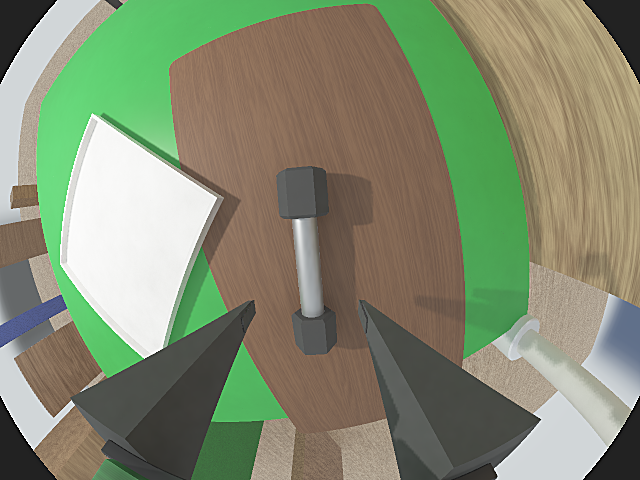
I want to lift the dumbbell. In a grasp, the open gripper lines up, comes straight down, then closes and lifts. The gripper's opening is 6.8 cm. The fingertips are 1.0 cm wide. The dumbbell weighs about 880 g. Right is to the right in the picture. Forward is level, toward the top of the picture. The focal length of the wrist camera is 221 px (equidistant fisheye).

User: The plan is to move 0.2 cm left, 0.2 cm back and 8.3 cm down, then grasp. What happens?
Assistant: It's held firmly, and lifts cleanly.

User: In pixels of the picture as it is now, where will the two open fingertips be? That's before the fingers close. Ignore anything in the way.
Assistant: [275, 271] and [342, 270]

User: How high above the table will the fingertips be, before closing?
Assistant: 1.9 cm
